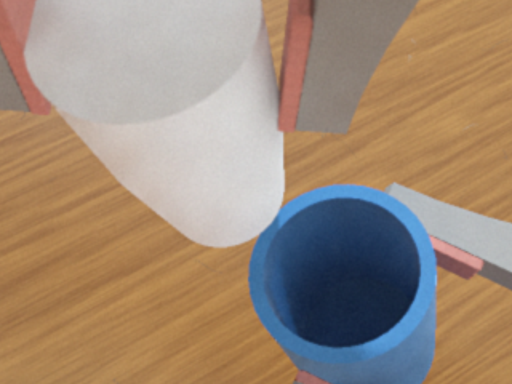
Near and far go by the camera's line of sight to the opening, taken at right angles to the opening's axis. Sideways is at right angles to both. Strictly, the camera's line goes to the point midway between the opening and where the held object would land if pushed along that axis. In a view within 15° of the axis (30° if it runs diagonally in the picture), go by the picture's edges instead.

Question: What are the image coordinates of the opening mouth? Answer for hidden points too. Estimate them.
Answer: (340, 269)
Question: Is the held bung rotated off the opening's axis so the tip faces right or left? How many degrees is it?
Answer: Left, 3°
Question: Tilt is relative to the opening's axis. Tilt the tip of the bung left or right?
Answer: Right
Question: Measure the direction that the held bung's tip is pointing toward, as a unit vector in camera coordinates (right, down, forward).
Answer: [0.10, 0.42, 0.90]
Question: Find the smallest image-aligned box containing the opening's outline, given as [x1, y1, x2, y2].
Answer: [263, 197, 420, 347]
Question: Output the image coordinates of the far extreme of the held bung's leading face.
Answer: (204, 146)
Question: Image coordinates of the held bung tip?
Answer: (225, 192)
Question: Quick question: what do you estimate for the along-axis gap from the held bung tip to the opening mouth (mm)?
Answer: 8.1 mm
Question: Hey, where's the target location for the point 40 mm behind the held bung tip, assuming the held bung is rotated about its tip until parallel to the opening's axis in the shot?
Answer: (130, 34)
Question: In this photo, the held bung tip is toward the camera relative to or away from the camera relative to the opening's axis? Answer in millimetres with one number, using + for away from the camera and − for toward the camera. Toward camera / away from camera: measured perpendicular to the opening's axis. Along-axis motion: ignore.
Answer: 17.4
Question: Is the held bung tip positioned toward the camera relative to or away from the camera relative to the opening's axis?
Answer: Away
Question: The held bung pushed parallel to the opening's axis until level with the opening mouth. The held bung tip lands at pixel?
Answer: (237, 212)
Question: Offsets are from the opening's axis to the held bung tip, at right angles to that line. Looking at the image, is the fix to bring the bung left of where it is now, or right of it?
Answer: The fix is to bring it right.
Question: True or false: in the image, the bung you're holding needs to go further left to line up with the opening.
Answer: False
